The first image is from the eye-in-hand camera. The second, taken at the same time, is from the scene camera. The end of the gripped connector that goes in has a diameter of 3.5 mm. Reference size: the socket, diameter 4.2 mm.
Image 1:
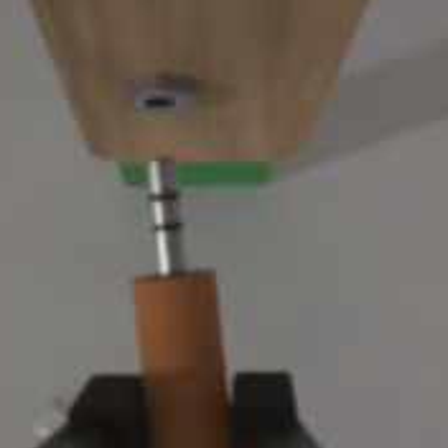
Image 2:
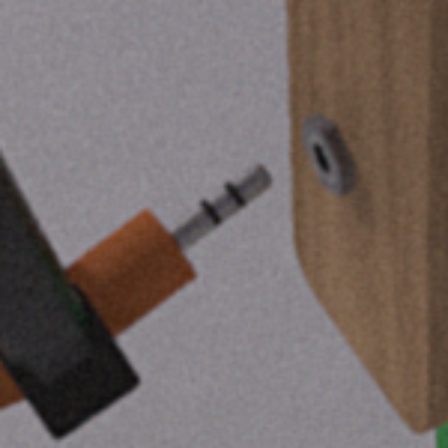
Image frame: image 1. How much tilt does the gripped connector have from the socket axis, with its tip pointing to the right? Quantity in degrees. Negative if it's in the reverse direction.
-6
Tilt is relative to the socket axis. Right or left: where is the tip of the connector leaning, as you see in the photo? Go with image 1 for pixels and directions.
left
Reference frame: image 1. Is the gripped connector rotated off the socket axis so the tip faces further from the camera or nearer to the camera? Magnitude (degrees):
14 deg nearer
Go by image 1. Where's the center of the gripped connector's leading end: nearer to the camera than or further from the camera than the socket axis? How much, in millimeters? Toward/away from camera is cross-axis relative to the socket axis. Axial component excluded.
2.4 mm nearer
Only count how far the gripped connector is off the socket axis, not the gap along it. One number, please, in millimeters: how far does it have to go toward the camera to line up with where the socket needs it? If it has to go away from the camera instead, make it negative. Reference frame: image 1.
-2.4 mm
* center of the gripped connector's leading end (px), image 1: (160, 156)
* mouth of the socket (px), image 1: (159, 102)
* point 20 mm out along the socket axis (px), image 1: (160, 265)
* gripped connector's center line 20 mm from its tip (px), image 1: (178, 325)
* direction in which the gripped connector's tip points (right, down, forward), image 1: [-0.10, -0.98, -0.19]
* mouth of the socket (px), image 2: (321, 158)
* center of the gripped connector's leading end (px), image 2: (266, 171)
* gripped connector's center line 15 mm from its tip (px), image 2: (164, 248)
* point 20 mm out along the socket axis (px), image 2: (172, 225)
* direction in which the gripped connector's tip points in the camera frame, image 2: [0.80, -0.59, 0.10]
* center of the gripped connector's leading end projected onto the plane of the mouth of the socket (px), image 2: (322, 146)
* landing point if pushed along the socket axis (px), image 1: (160, 95)
